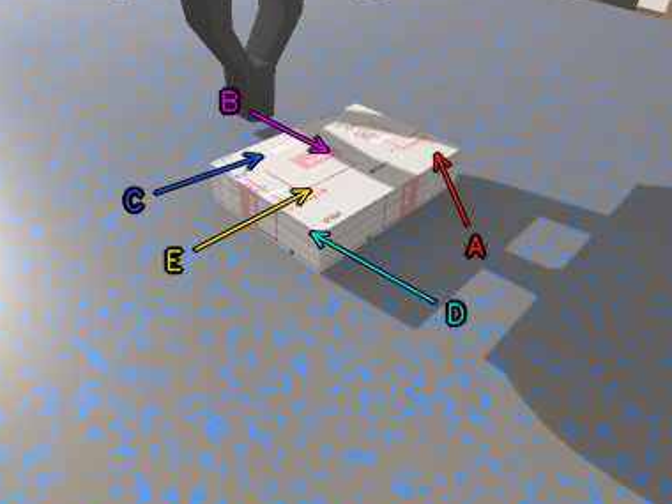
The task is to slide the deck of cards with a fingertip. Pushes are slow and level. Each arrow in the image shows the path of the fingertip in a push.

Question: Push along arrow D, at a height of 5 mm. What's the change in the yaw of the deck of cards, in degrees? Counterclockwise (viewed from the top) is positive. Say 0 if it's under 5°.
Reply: -20
